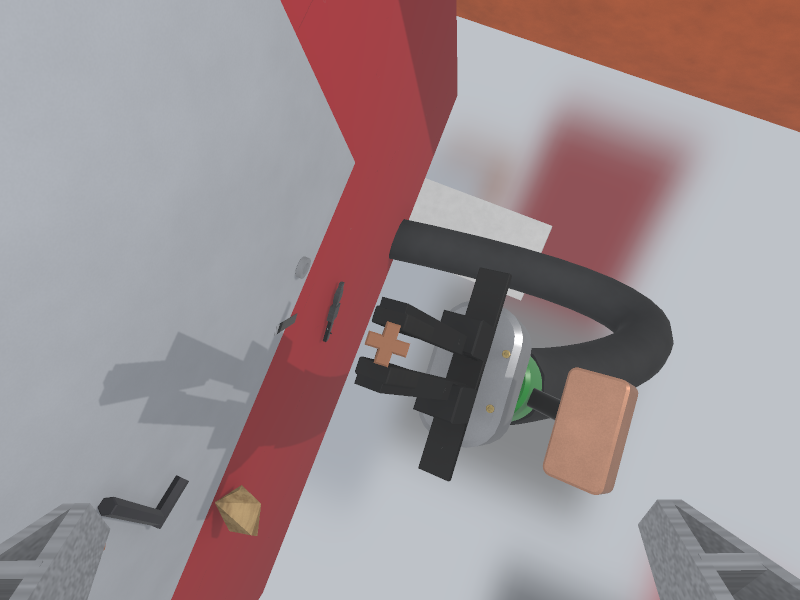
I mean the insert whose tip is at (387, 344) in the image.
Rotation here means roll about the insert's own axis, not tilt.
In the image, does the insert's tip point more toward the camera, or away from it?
Toward

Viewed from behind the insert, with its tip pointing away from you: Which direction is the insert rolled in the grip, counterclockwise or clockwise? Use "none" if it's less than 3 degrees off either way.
none
